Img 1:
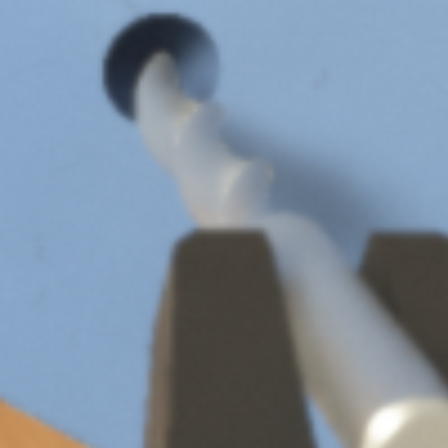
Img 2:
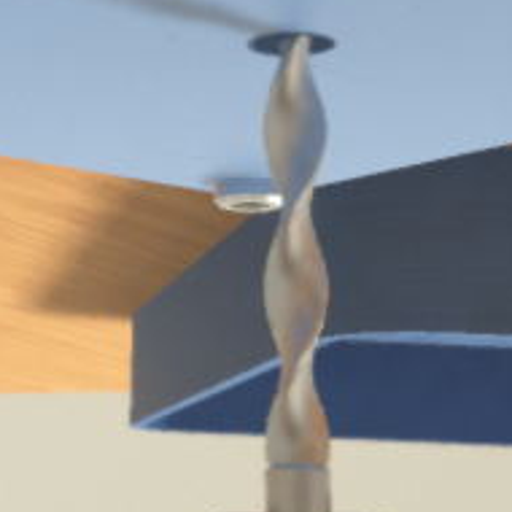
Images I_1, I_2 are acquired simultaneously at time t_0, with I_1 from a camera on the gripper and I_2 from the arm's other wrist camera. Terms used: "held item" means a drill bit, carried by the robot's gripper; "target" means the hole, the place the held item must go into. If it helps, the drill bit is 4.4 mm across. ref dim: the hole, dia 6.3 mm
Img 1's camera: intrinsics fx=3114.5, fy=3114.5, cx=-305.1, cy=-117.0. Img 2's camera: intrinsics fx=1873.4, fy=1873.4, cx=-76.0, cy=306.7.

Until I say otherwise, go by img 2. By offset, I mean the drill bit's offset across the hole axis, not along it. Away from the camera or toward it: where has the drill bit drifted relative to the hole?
Toward it
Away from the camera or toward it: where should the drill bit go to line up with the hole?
Away from it
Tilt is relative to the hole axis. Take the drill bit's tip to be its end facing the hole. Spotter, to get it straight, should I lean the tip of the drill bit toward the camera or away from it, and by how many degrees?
Away from the camera, 2°
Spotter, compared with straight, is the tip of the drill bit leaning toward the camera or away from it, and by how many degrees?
Toward the camera, 2°
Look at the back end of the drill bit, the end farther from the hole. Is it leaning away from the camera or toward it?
Away
